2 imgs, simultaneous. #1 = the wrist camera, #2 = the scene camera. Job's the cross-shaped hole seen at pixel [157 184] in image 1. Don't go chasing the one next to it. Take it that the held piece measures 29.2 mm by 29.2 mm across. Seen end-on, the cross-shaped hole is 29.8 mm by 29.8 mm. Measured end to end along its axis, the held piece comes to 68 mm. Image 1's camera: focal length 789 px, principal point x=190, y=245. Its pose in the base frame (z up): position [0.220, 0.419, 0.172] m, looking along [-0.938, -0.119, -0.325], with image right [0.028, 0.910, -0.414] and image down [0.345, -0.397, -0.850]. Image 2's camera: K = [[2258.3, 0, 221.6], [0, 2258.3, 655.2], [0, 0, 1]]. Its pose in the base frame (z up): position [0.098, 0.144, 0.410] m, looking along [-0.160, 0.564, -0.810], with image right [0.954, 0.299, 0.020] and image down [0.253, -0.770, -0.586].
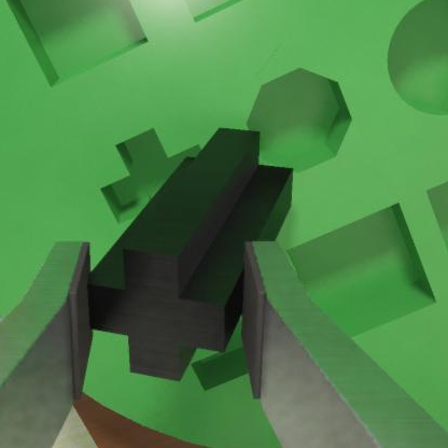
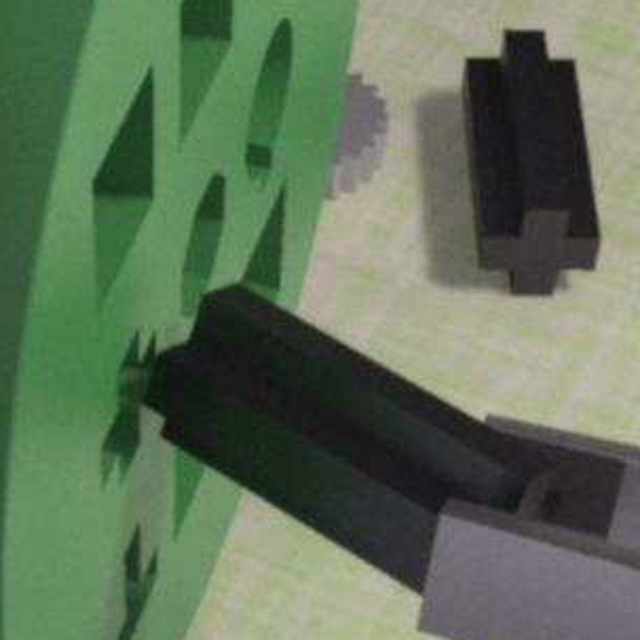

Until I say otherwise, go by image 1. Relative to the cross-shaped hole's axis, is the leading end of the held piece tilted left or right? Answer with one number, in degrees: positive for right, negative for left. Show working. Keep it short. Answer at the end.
Leading end at x=238, y=181
50 mm back along its center line: x=181, y=272
If it were straight, that would be at x=258, y=245
The difference has a component of 80.1 px left
At about 4.71 px/mm, that's 80.1 / 4.71 = 17.0 mm
Its tail end leans asin(17.0 / 50) = 20° that way, so its leading end points right
=> +20
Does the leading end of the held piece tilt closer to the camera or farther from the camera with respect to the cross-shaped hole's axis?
closer
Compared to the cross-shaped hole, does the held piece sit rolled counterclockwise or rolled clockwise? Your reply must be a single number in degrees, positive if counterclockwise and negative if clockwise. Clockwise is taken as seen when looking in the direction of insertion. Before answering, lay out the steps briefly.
Across its leading end, its midline runs from x=186, y=175 to x=292, y=187
Matched to the cross-shaped hole, that would run from x=191, y=196 to x=288, y=164
So it's rolled about 25° clockwise
=> -25
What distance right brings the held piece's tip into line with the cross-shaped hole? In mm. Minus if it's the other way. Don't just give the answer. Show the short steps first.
Leading end at x=238, y=181, cross-shaped hole at x=157, y=184
Gap along the axis ≈ 5.7 mm
Pushed straight in, it lands at x=236, y=175
Its miss has a component of 79.4 px right
Scale that way ≈ 3.63 px/mm
Offset = 79.4 / 3.63 = 21.9 mm
=> -21.9
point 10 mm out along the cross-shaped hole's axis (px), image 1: x=157, y=195
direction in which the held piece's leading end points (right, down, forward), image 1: [0.30, -0.46, 0.84]
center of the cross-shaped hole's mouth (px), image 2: x=129, y=409
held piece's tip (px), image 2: x=197, y=359
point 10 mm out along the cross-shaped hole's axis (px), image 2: x=184, y=423
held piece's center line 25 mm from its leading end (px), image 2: x=308, y=425
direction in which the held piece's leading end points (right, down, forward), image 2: [-0.79, -0.51, 0.35]
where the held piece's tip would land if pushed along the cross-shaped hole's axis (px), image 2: x=167, y=352
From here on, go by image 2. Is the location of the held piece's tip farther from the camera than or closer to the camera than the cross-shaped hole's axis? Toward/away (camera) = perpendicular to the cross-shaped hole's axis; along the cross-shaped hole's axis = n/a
farther
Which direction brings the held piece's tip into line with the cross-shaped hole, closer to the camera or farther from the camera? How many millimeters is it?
18.7 mm closer
